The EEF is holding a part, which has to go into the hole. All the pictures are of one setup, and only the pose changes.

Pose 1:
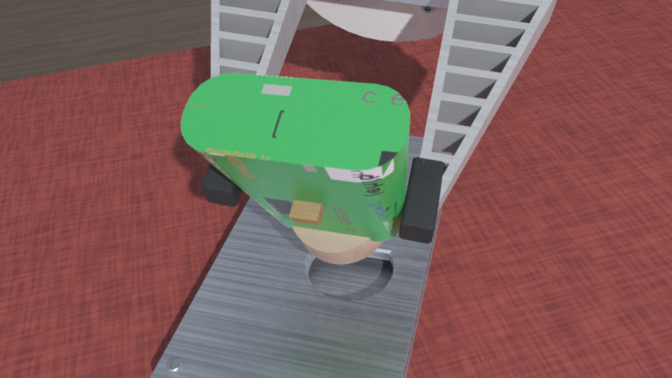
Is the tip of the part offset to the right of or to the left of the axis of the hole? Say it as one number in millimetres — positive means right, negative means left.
-0.7
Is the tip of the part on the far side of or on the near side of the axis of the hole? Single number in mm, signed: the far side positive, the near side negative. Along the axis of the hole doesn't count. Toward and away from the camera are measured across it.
-3.4
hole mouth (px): (350,264)
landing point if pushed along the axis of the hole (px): (348,272)
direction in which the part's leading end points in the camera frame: [0.22, 0.43, 0.88]

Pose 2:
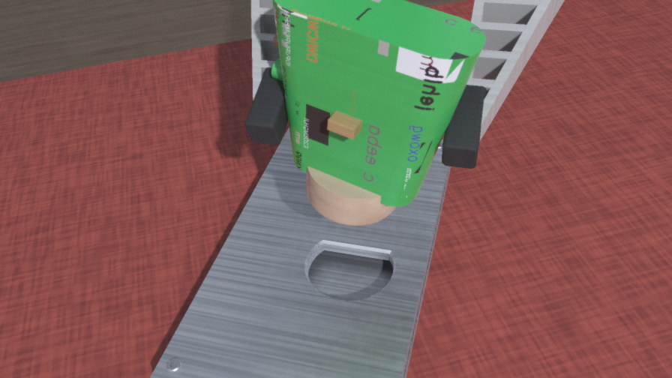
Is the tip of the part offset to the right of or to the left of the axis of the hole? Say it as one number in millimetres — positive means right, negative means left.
2.2
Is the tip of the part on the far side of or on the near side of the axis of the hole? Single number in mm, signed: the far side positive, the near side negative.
1.7
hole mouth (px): (350,264)
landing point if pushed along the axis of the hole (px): (356,260)
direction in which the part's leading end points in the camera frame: [-0.08, 0.73, 0.68]

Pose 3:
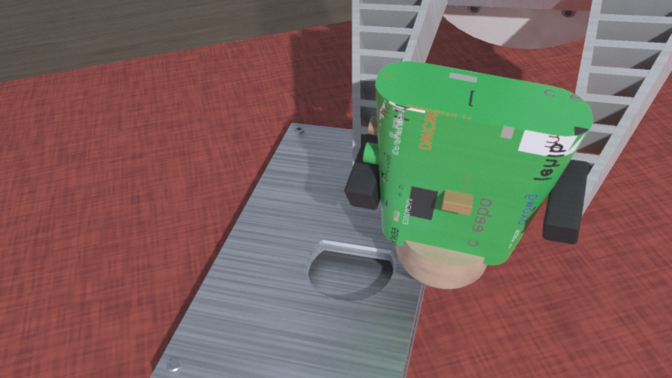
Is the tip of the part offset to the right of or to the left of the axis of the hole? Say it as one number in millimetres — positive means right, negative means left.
29.5
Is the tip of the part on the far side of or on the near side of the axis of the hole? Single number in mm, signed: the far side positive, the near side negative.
-5.0
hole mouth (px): (350,264)
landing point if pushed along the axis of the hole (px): (439,277)
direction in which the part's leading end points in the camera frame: [-0.06, 0.73, 0.68]

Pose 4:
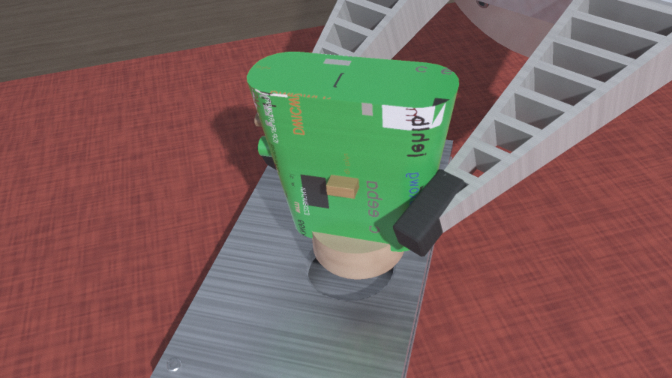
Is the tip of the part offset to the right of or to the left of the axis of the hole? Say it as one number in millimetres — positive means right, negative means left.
3.3
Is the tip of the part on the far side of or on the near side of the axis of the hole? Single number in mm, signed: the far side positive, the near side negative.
-6.6
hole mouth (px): (350,264)
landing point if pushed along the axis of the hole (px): (360,279)
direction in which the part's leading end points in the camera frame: [0.06, 0.77, 0.64]

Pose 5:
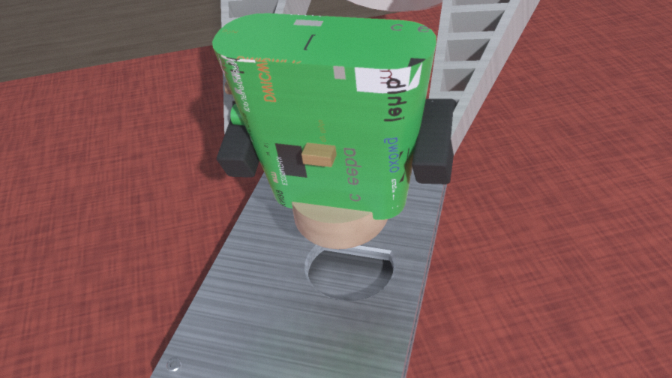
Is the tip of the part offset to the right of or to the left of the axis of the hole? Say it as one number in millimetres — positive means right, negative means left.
-1.5
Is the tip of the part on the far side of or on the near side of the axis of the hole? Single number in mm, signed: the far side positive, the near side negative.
-4.5
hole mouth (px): (350,264)
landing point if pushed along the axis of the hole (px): (346,275)
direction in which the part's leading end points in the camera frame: [0.09, 0.72, 0.68]

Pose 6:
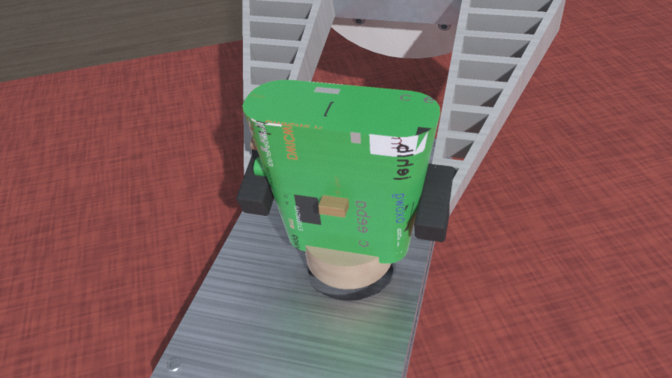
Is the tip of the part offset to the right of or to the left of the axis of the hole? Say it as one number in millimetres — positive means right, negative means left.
0.0
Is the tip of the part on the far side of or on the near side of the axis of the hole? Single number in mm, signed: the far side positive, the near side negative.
0.0
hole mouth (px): (350,264)
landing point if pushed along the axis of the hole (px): (350,264)
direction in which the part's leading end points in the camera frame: [0.06, 0.75, 0.65]

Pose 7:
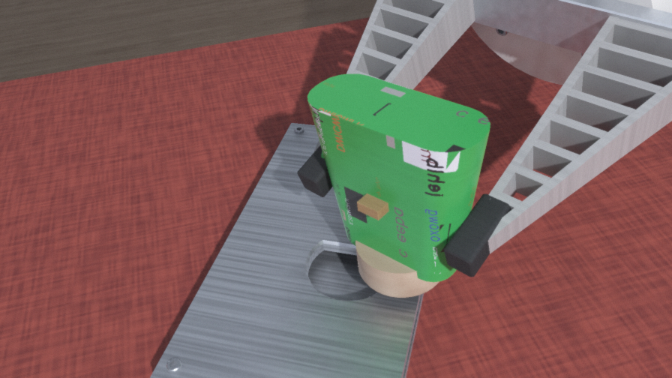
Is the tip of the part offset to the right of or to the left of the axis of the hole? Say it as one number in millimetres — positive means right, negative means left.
17.3
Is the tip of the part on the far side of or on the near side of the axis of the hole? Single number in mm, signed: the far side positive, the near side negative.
-4.0
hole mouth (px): (350,264)
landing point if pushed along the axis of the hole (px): (402,272)
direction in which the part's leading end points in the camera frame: [0.11, 0.78, 0.62]

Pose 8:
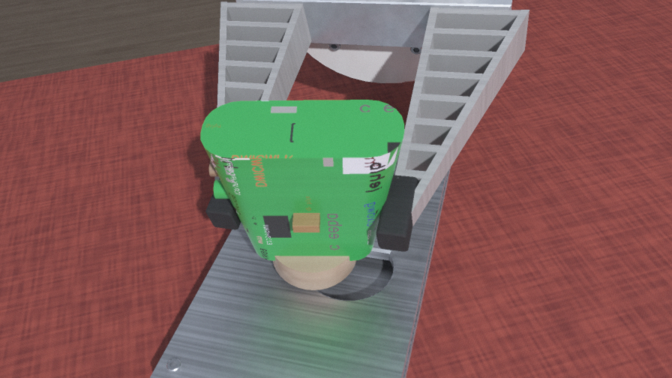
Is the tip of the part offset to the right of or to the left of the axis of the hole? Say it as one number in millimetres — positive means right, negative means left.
-11.5
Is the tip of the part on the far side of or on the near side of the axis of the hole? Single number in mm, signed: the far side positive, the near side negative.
3.7
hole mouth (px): (350,264)
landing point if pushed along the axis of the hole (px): (315,259)
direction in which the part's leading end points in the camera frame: [0.03, 0.65, 0.76]
